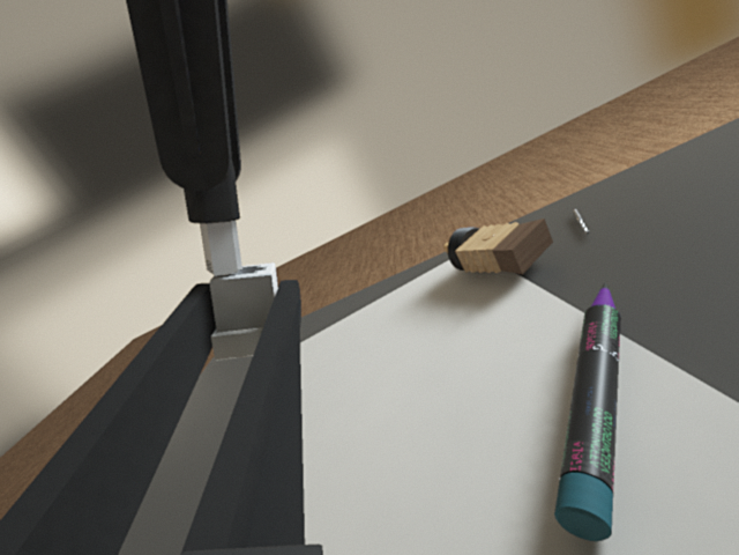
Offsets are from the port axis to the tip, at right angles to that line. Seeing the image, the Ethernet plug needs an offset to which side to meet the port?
The right
